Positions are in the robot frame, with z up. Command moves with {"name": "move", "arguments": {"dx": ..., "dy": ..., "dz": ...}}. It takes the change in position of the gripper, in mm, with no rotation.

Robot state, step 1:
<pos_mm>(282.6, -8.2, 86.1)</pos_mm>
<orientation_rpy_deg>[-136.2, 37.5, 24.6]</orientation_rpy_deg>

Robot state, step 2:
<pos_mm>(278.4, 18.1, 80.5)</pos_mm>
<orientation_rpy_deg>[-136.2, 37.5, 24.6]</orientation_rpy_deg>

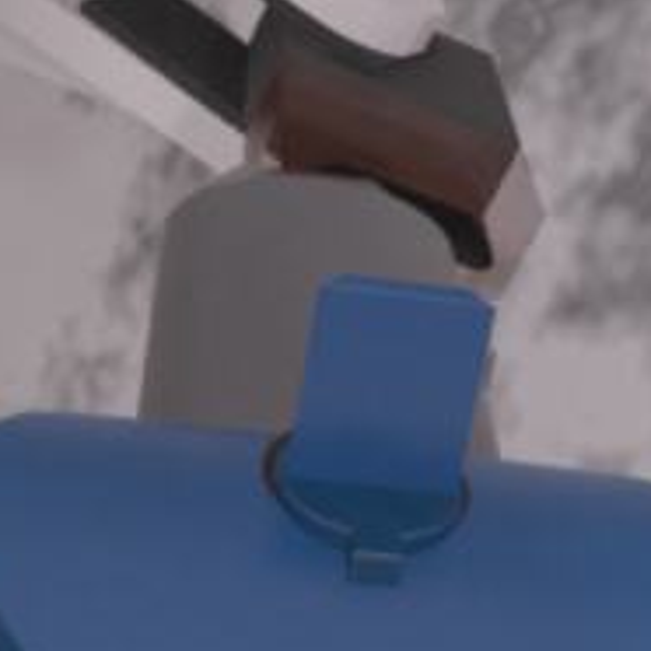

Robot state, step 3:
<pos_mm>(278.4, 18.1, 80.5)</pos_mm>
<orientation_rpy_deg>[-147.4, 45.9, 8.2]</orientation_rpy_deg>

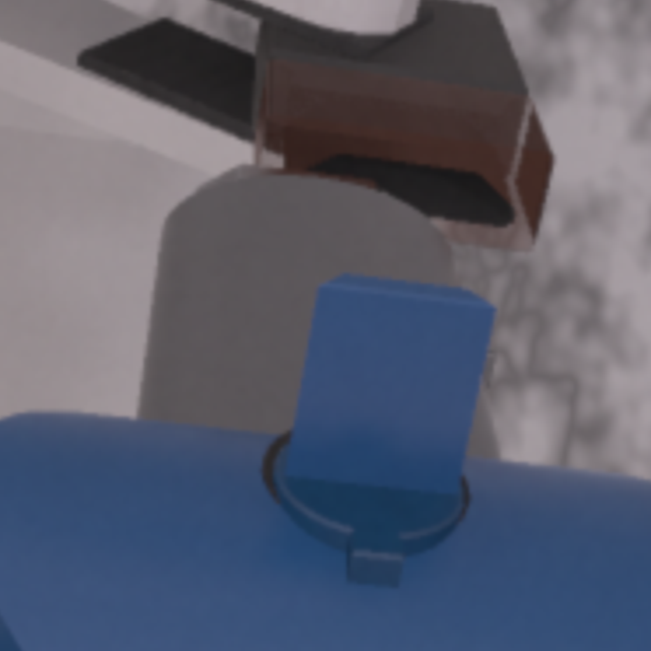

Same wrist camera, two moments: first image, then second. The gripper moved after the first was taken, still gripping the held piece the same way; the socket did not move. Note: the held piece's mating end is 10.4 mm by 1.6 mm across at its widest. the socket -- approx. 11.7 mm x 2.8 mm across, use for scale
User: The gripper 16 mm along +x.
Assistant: {"name": "move", "arguments": {"dx": 16.0, "dy": 0.0, "dz": 0.0}}
